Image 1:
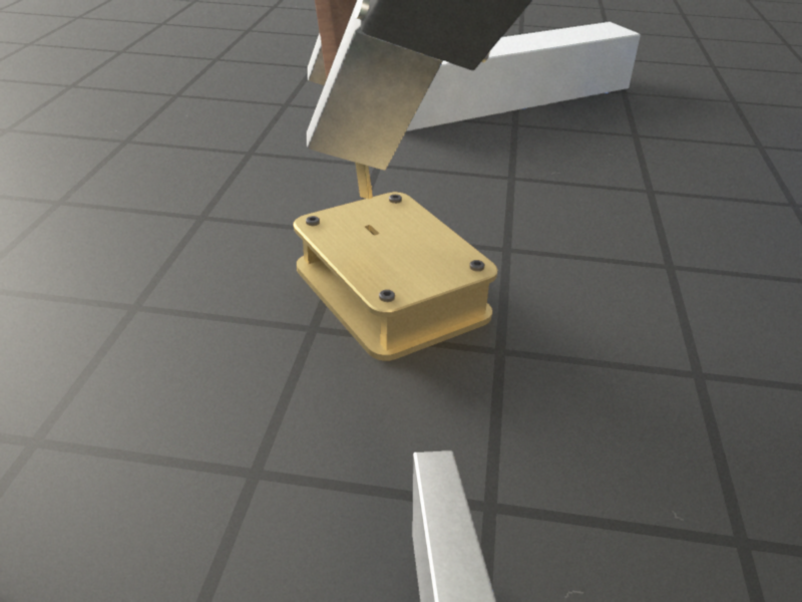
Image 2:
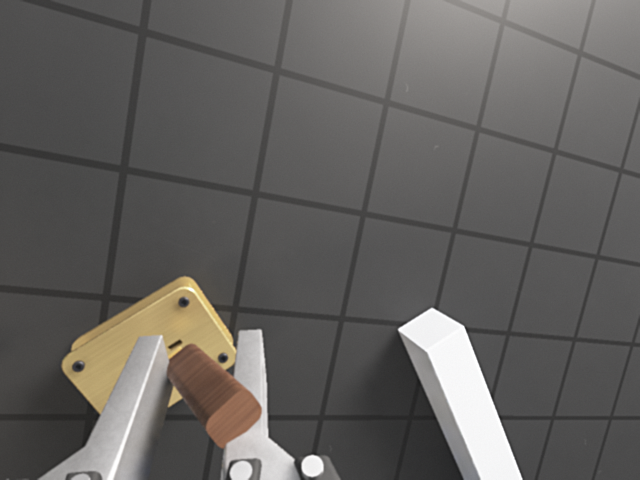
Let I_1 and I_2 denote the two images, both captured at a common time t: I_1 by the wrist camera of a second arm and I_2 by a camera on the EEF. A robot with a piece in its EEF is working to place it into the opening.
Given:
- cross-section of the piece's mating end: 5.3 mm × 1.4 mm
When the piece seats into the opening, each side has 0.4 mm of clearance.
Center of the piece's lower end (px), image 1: [366, 197]
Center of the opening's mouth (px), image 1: [371, 230]
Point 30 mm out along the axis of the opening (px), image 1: [372, 132]
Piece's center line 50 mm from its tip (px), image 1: [339, 7]
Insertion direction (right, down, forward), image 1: [-0.03, 0.80, 0.59]
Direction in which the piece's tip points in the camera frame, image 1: [0.12, 0.92, 0.38]
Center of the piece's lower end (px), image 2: [175, 352]
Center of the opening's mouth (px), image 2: [174, 345]
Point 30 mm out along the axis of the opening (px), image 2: [172, 383]
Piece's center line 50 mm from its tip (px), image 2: [219, 401]
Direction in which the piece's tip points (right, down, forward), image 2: [-0.53, -0.02, 0.85]
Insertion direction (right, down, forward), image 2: [-0.31, -0.17, 0.94]
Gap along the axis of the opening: 10.4 mm
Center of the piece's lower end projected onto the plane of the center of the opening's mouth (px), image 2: [175, 341]
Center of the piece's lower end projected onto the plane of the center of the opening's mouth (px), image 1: [366, 229]
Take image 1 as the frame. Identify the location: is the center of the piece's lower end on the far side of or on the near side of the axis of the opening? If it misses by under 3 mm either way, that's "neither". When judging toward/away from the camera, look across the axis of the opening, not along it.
neither
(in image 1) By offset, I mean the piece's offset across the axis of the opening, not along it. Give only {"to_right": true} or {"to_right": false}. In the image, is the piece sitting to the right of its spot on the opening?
{"to_right": false}
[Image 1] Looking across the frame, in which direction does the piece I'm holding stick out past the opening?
To the left.
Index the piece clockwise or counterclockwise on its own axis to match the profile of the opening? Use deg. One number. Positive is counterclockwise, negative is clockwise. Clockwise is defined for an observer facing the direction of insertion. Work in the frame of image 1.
-1
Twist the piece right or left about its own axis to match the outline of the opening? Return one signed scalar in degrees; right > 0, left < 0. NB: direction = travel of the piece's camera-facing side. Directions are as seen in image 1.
-1
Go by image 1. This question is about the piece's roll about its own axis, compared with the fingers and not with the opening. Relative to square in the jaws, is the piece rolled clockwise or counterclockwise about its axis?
Counterclockwise
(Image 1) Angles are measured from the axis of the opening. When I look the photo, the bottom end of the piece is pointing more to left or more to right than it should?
right
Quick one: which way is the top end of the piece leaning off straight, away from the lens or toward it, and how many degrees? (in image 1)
Away from the lens, 14°
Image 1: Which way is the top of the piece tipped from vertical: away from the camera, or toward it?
away
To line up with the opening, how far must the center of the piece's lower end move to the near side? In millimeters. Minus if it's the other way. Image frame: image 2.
-1.6
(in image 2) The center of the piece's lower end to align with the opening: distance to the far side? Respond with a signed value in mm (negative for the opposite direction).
1.6
